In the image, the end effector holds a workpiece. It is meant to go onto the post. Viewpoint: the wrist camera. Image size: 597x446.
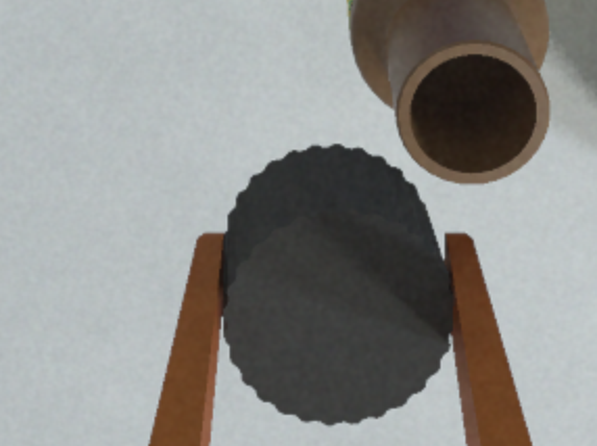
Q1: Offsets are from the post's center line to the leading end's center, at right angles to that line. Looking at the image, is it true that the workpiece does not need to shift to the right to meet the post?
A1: No
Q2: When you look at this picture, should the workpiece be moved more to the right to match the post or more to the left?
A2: right
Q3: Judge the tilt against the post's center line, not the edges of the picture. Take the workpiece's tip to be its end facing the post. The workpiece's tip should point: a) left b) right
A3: b
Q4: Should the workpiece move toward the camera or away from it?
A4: toward
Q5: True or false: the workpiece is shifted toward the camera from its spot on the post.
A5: False
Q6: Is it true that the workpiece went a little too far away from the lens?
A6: Yes
